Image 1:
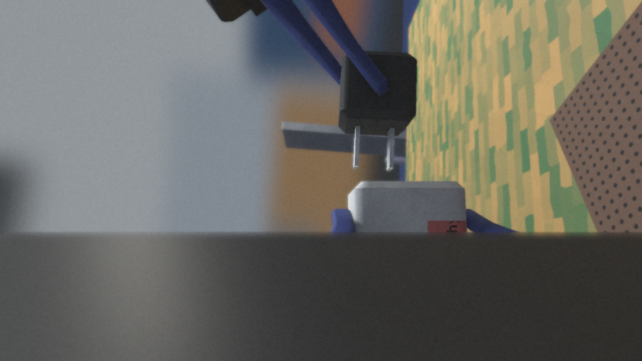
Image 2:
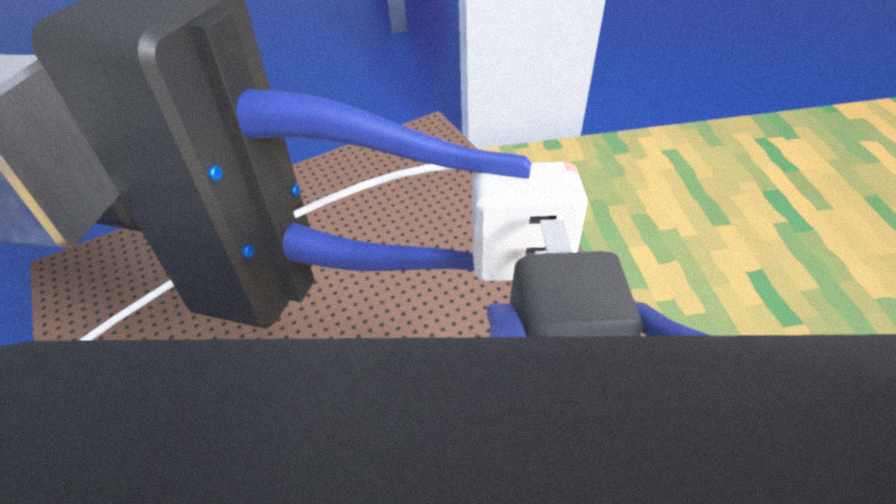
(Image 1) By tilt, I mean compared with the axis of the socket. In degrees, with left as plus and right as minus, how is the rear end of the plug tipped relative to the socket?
-3°

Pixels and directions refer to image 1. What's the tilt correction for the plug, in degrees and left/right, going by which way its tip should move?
3° right

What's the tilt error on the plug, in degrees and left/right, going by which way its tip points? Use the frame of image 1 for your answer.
3° left

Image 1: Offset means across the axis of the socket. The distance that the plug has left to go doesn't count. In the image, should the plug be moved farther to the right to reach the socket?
Yes

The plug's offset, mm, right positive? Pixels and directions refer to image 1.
-5.7 mm

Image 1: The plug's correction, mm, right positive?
5.7 mm
